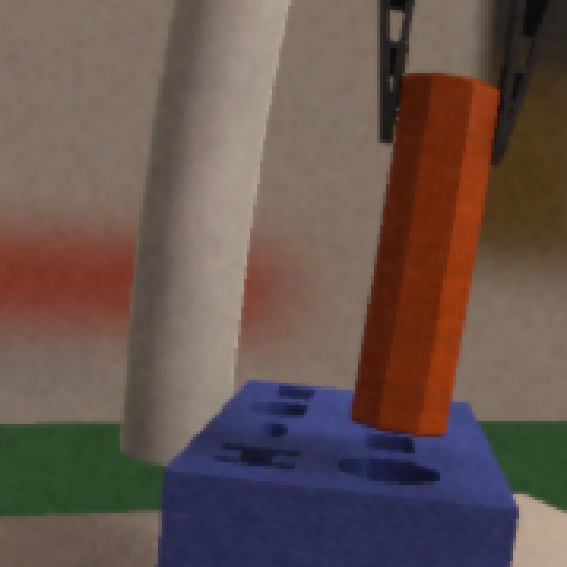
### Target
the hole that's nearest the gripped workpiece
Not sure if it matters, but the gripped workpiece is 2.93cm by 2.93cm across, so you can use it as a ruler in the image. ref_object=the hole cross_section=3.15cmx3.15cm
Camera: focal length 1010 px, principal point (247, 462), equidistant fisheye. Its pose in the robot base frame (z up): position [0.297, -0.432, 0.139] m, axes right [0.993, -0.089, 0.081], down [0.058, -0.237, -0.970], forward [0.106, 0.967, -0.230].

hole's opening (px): (389, 470)
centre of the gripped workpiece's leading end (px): (396, 427)
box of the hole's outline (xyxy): [338, 458, 440, 484]
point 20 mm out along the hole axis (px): (396, 407)
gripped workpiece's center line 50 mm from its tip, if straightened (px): (413, 265)
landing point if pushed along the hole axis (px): (391, 470)
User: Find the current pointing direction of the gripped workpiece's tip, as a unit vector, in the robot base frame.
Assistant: [-0.07, -0.04, -1.00]
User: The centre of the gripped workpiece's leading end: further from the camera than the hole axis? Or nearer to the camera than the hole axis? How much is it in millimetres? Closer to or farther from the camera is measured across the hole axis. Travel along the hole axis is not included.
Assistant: Can't tell exactly from this view: somewhere between 2 mm nearer and 16 mm further. A closer look or another angle would help.
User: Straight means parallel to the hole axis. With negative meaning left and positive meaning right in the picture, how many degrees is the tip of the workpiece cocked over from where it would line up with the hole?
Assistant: -3°
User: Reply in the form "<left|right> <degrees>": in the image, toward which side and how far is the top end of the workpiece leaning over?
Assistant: right 3
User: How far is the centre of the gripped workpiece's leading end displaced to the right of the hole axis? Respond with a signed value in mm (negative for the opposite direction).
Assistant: 1
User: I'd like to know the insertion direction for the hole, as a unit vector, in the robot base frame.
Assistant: [0.00, 0.00, -1.00]
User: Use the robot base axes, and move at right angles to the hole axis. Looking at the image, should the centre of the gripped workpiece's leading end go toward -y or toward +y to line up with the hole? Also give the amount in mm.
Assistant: Unclear from this view: somewhere between 9 mm -y and 4 mm +y. I'd look again from closer, or from another side.
